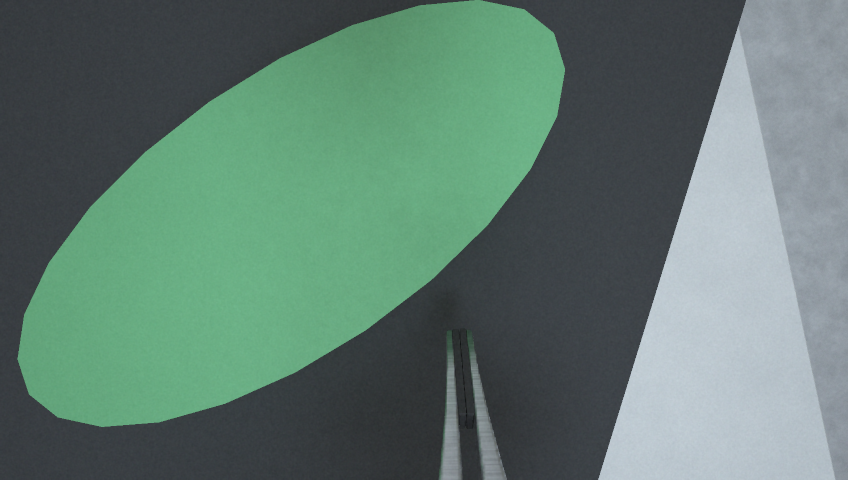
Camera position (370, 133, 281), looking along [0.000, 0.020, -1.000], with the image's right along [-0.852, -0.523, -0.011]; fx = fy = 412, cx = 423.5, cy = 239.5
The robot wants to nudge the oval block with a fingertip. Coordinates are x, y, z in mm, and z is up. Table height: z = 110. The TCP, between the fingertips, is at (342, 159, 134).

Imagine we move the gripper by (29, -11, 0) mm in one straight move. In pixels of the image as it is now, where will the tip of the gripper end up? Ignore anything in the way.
(403, 266)

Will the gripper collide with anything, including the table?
Yes.

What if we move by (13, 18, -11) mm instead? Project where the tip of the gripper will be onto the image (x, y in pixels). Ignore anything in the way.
(403, 351)

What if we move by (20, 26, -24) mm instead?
(381, 348)

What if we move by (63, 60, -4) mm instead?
(227, 382)
